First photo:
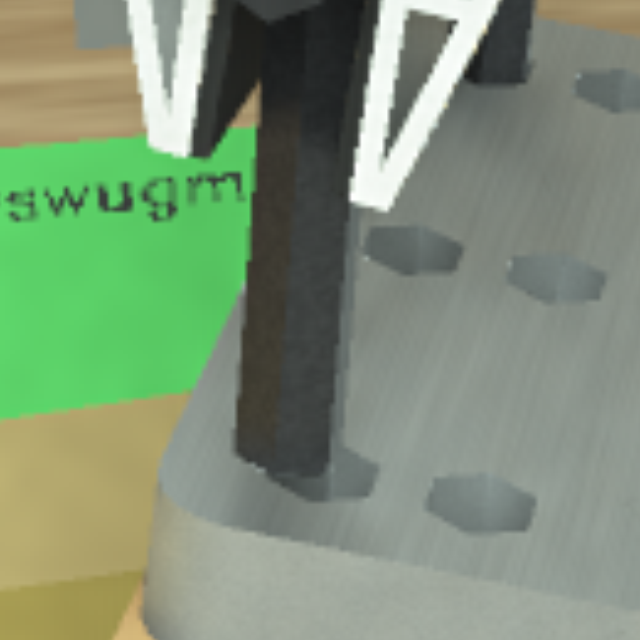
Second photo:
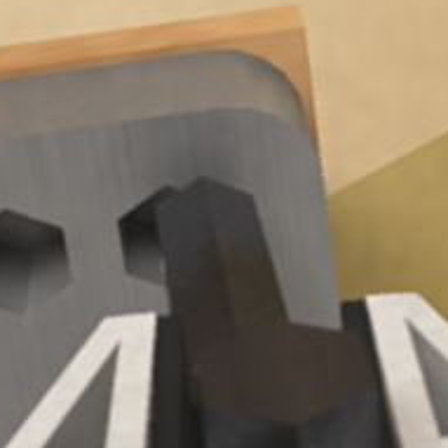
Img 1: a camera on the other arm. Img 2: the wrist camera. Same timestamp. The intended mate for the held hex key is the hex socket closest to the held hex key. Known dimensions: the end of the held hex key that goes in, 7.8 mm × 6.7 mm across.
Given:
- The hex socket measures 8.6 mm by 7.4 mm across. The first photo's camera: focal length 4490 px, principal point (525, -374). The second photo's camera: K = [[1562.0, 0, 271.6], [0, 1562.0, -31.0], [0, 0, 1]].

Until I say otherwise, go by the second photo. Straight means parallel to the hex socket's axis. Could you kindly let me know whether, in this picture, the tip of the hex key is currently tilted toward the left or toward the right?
The tip is tilted toward the left.
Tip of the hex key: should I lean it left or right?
Right.
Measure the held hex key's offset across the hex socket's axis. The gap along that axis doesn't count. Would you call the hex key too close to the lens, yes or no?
Yes
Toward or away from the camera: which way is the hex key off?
Toward the camera
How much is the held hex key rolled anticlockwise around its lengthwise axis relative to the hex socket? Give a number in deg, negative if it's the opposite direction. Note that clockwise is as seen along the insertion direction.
-3
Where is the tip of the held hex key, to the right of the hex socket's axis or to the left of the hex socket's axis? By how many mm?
right, 2 mm
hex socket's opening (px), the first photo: (323, 471)
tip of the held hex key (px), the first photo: (287, 454)
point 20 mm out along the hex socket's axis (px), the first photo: (357, 216)
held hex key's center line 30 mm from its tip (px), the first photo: (317, 61)
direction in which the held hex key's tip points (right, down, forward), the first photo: [-0.09, 0.94, 0.34]
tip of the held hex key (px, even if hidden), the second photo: (205, 223)
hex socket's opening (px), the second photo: (174, 239)
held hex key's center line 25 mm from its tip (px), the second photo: (251, 431)
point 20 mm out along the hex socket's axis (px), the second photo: (184, 399)
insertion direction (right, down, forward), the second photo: [-0.09, -0.30, 0.95]
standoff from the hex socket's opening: 2 mm
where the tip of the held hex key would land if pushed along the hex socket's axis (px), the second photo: (204, 211)
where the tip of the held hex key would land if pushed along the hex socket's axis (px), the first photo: (284, 477)
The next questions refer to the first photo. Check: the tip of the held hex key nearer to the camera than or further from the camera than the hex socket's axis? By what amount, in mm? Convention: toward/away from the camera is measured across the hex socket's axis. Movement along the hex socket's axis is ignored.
nearer, 1 mm
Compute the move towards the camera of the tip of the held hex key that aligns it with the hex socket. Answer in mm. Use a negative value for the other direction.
-1
